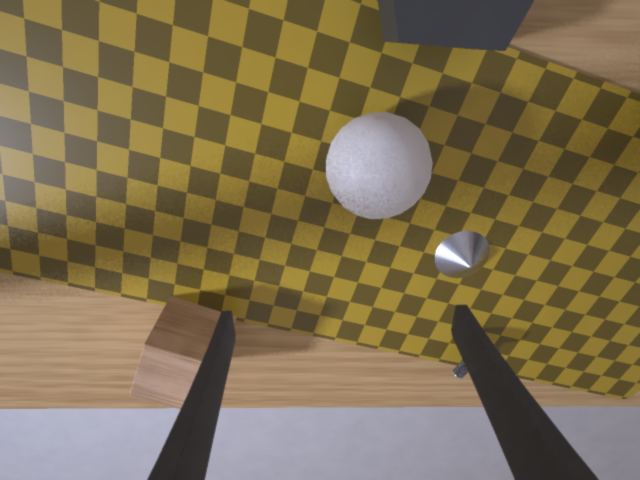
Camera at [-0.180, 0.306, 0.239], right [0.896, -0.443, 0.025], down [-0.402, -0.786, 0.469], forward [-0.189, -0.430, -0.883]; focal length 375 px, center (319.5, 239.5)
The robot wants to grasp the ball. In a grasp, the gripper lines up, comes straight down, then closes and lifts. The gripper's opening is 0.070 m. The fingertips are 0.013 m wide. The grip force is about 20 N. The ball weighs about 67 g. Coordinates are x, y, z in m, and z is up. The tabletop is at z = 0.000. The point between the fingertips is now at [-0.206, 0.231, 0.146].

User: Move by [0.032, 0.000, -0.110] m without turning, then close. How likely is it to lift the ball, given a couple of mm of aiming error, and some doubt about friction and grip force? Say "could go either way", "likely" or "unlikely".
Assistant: likely

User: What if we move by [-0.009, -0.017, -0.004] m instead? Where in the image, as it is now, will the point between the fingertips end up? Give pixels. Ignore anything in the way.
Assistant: [339, 355]

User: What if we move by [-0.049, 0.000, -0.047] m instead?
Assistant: [238, 292]

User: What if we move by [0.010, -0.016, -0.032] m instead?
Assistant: [374, 286]

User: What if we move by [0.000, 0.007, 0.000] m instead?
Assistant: [335, 306]
